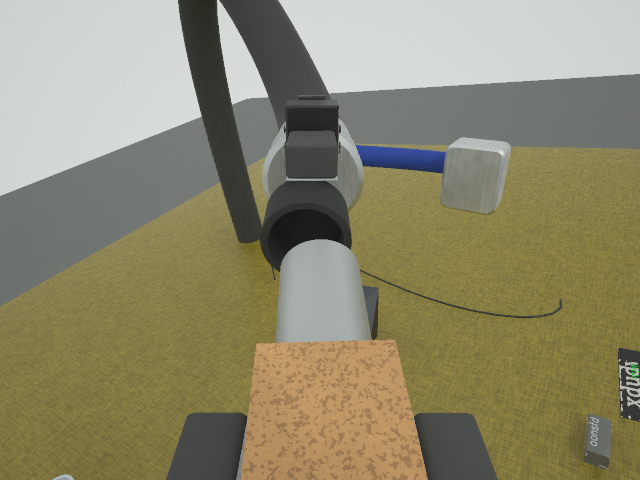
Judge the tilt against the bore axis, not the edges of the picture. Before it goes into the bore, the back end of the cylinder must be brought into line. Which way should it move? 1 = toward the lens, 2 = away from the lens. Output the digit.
1
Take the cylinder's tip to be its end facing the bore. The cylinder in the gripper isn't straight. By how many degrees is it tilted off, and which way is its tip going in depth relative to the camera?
4°, tip toward the camera
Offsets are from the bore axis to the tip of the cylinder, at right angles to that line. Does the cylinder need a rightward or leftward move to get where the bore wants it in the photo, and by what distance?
Leftward, 5.3 mm
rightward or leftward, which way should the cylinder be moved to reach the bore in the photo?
leftward
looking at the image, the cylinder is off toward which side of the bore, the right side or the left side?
the right side
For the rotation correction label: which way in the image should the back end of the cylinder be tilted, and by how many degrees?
Left, 2°
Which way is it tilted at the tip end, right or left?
left
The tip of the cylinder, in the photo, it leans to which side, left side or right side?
left
